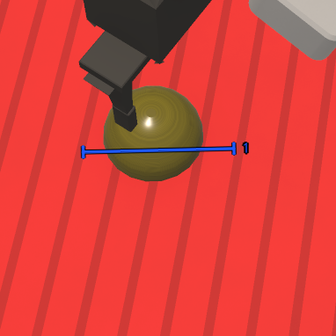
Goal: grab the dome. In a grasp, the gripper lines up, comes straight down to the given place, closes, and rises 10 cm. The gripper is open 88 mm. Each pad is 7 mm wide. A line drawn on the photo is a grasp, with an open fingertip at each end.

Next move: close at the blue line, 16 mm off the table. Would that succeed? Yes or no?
No
